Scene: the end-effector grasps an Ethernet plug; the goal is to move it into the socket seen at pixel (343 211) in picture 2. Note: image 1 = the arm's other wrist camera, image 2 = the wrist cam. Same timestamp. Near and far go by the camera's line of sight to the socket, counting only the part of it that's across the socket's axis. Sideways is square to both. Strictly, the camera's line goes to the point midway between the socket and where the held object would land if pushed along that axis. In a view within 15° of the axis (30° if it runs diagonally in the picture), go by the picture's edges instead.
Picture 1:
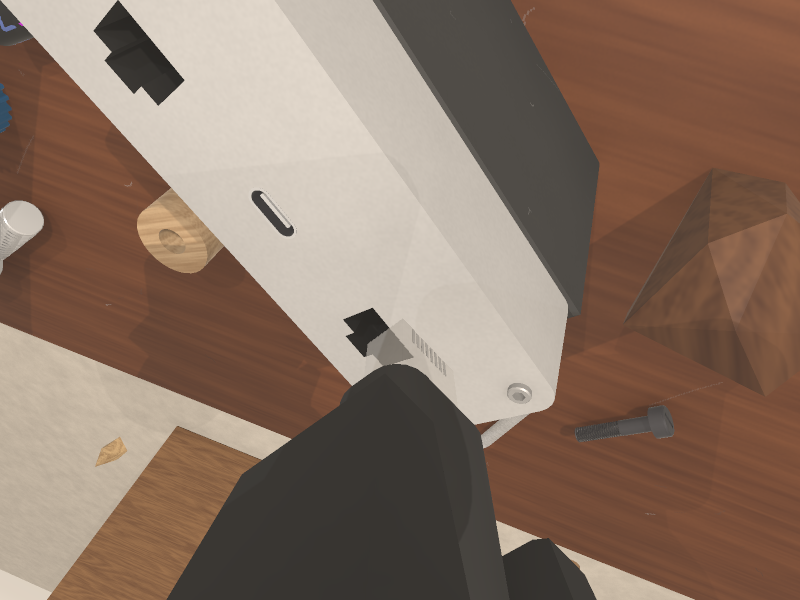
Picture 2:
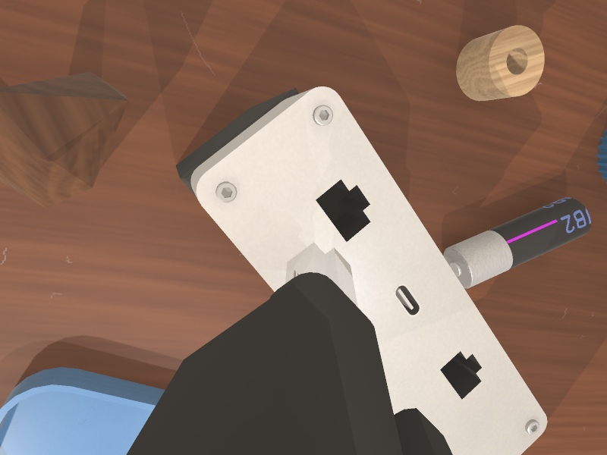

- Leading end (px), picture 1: (411, 356)
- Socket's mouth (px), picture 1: (378, 338)
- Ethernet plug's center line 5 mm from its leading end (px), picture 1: (411, 376)
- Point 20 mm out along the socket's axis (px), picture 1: (334, 427)
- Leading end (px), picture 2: (319, 272)
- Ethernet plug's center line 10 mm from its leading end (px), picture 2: (321, 301)
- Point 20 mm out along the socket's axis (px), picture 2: (386, 227)
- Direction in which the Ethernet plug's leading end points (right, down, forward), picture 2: [0.01, -0.42, 0.91]
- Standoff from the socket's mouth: 11.4 mm
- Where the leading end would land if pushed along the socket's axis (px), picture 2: (302, 257)
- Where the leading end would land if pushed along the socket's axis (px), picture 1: (431, 307)

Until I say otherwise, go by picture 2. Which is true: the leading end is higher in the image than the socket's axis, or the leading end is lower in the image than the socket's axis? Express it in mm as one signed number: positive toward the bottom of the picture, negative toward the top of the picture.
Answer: 13.3

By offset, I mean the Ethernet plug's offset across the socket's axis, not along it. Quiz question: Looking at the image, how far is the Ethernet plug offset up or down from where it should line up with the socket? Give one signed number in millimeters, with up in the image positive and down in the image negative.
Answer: -13.3 mm

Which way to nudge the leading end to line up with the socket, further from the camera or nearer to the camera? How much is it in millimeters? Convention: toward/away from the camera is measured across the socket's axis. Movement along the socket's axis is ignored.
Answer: 2.8 mm further

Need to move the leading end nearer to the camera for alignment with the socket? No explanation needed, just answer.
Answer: No

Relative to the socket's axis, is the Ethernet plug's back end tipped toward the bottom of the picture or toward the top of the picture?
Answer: Down

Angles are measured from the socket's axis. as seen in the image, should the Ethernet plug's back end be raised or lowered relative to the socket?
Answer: it should be raised.

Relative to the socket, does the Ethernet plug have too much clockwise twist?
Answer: No.

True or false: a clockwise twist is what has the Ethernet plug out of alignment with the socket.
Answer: False

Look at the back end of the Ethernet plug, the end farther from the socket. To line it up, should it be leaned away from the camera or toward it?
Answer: Away

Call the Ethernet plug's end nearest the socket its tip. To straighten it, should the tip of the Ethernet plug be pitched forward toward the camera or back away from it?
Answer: The tip should be pitched forward toward the camera.

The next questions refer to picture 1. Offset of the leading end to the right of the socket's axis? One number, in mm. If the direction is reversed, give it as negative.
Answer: 5.9
